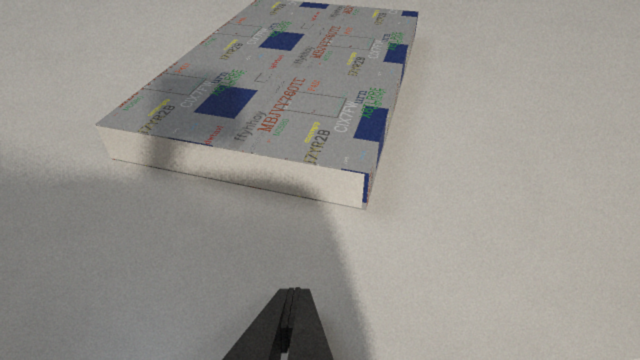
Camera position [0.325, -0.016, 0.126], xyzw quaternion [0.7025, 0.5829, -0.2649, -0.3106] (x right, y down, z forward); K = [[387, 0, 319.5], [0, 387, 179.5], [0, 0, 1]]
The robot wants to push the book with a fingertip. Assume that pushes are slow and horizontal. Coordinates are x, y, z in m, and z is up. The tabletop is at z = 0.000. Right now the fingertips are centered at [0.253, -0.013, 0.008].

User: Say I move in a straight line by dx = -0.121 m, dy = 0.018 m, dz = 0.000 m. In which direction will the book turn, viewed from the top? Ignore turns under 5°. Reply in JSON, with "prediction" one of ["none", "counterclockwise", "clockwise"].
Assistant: {"prediction": "none"}

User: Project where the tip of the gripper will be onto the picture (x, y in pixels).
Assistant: [298, 107]

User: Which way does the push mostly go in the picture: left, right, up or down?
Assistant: up

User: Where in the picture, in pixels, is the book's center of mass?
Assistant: [295, 71]

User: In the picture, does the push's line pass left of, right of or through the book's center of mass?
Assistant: Through it
